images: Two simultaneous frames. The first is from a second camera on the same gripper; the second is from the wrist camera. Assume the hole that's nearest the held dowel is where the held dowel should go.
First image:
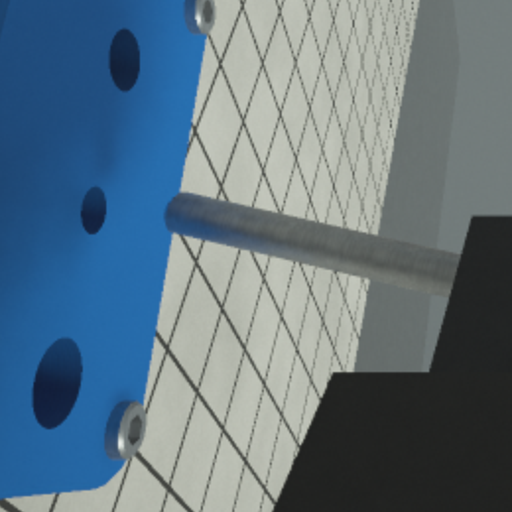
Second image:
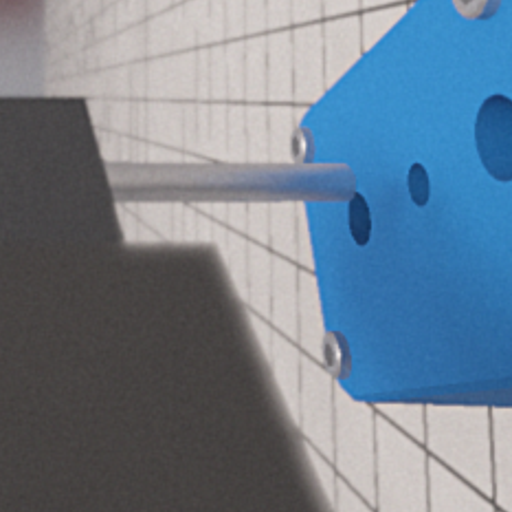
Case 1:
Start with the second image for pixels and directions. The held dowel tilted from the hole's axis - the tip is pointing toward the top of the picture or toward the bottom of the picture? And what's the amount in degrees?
Up, 1°
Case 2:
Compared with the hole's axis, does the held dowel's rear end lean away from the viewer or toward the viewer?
Toward
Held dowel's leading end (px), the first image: (172, 210)
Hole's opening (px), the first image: (94, 210)
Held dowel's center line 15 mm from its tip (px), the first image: (316, 243)
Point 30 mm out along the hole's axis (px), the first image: (406, 211)
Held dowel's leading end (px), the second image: (348, 182)
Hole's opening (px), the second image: (418, 184)
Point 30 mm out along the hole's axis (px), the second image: (140, 175)
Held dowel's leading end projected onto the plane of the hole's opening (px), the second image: (418, 184)
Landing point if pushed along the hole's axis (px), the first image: (94, 210)
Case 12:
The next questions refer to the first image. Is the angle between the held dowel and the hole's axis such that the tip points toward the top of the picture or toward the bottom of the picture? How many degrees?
Up, 12°
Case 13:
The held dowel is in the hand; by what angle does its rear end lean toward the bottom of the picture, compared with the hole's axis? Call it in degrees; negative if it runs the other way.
12
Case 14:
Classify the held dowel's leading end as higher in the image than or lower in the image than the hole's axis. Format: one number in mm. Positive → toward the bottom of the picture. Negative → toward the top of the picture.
0
